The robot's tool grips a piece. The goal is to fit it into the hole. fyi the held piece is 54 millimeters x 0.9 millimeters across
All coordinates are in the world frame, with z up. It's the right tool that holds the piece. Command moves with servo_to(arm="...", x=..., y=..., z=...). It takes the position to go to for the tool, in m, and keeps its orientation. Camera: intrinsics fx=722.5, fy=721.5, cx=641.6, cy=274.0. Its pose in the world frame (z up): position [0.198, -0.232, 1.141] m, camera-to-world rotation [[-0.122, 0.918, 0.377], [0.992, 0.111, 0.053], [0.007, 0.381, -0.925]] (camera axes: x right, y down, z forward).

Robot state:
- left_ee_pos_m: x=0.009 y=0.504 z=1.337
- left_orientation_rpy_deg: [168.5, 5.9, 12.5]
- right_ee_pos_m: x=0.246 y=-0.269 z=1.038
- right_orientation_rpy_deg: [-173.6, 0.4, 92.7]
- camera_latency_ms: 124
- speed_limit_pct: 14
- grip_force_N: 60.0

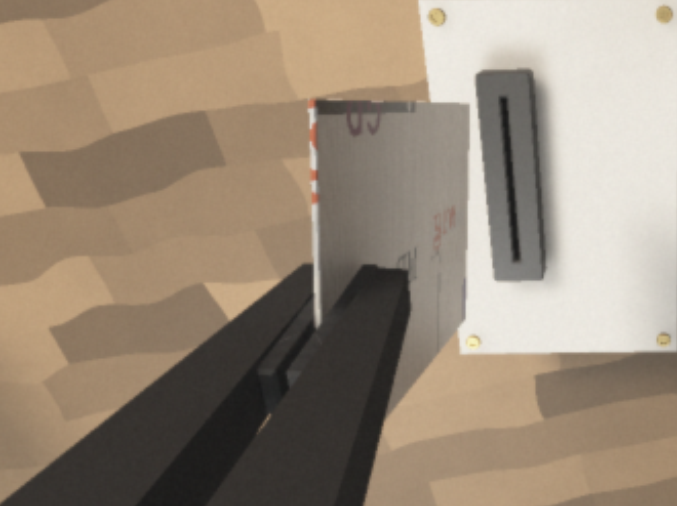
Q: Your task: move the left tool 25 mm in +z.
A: servo_to(arm="left", x=0.009, y=0.504, z=1.362)

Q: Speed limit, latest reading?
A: 14%

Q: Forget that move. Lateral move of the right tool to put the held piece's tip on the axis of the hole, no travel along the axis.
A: servo_to(arm="right", x=0.254, y=-0.267, z=1.038)
